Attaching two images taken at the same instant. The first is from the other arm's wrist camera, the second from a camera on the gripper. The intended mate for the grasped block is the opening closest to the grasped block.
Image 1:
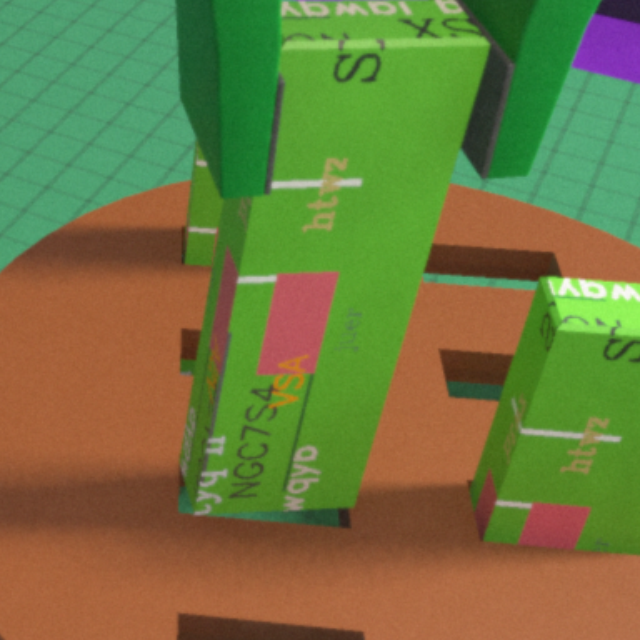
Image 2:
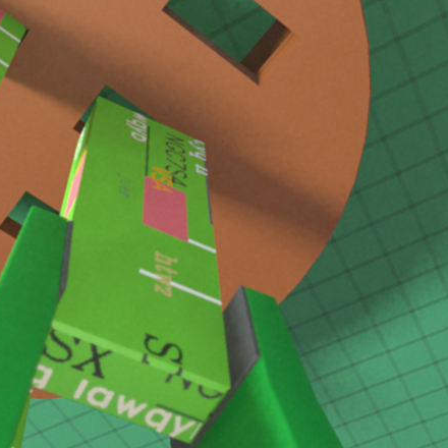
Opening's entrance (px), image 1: [262, 490]
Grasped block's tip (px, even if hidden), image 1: [264, 486]
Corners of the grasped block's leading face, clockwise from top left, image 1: [183, 467], [328, 460], [347, 506], [197, 514]
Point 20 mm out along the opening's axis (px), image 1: [281, 393]
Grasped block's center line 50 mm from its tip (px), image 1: [327, 213]
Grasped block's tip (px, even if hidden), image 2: [141, 140]
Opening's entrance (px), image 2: [137, 140]
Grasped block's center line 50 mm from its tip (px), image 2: [132, 269]
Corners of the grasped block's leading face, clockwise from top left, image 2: [100, 99], [199, 143], [179, 180], [82, 138]
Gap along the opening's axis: 2.0 mm
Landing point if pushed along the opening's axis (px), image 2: [141, 136]
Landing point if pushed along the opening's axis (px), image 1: [262, 496]
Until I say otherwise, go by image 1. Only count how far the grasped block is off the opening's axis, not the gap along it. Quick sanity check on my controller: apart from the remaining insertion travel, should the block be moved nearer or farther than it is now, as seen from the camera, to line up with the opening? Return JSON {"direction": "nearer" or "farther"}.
{"direction": "farther"}
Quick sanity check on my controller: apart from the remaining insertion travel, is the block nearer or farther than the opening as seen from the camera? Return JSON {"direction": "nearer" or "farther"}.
{"direction": "nearer"}
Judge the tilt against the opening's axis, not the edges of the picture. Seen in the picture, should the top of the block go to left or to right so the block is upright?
left
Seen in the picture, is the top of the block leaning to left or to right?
right
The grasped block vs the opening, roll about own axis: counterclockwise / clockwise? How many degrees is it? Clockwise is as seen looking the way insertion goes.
Counterclockwise, 12°
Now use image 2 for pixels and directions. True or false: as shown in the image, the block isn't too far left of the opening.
True
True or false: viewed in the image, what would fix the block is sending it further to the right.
False
